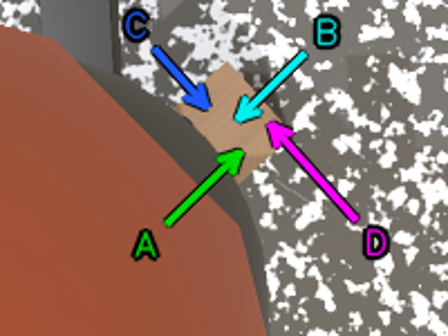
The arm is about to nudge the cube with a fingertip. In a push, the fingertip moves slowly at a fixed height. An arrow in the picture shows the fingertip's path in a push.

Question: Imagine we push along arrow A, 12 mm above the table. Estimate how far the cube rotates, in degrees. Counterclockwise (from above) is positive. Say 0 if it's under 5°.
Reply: 51
